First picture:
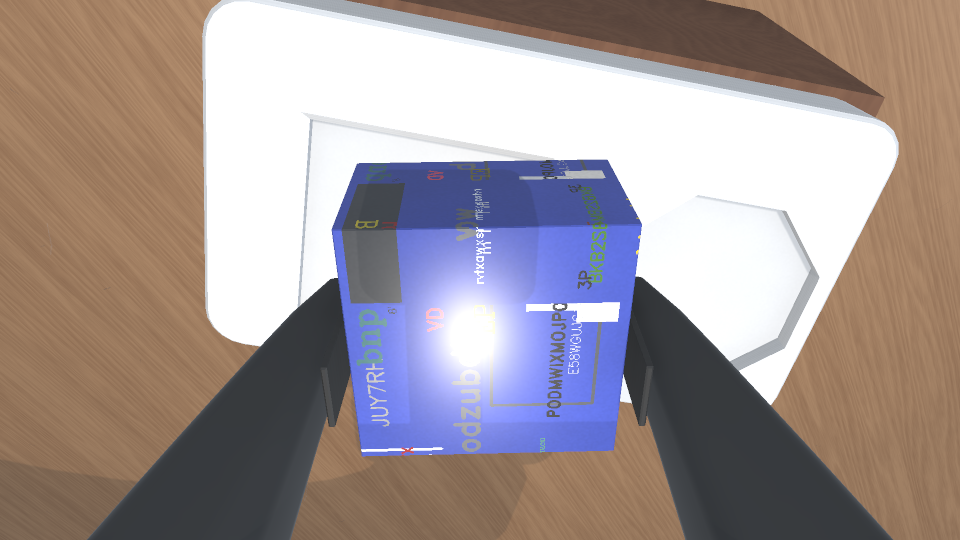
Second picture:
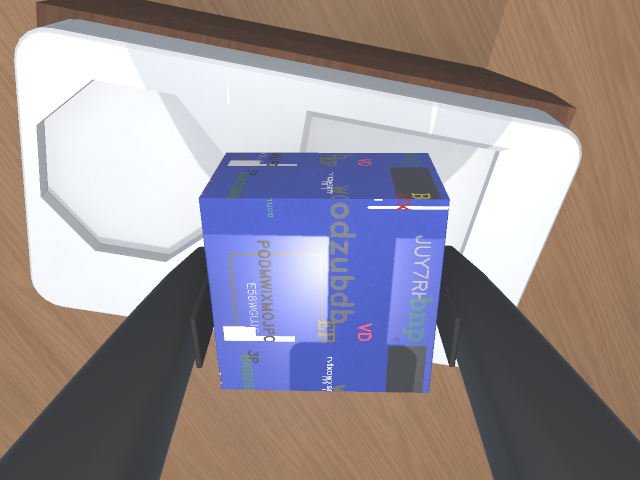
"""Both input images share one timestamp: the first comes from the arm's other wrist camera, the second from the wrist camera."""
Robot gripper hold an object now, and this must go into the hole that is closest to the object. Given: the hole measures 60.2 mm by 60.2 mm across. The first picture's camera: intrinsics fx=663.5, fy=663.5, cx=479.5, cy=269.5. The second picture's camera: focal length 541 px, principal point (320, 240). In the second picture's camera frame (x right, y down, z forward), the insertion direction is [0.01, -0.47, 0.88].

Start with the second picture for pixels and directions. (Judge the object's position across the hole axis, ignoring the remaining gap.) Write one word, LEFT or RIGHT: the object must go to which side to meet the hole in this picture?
RIGHT
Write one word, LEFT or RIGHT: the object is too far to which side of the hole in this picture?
LEFT
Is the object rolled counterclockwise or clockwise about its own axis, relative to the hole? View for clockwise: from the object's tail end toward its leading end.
counterclockwise
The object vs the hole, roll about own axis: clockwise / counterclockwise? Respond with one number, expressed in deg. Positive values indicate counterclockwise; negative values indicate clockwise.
11
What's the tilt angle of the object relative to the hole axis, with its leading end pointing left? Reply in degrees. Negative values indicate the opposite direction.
-1
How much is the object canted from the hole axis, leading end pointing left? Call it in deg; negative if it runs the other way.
-1
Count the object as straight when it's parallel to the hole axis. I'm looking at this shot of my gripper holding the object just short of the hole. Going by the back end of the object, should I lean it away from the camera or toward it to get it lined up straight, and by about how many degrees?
Away from the camera, 2°
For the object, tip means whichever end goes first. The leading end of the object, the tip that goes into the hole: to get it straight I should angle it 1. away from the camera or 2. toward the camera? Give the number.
2
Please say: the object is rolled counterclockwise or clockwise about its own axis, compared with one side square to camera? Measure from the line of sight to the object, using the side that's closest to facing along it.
counterclockwise
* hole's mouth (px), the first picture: (412, 248)
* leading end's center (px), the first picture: (483, 269)
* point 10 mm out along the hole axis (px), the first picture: (408, 265)
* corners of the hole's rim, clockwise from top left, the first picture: (308, 121), (545, 164), (498, 354), (295, 322)
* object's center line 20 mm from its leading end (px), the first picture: (485, 312)
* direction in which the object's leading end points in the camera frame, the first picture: [-0.02, -0.50, 0.87]
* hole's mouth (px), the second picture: (384, 222)
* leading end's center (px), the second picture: (326, 242)
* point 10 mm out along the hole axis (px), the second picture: (387, 236)
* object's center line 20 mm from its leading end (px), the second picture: (325, 274)
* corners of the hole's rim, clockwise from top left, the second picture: (312, 118), (501, 153), (445, 308), (282, 282)
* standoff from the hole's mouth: 13.0 mm
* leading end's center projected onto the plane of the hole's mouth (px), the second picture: (326, 223)
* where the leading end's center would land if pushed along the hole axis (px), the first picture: (483, 246)
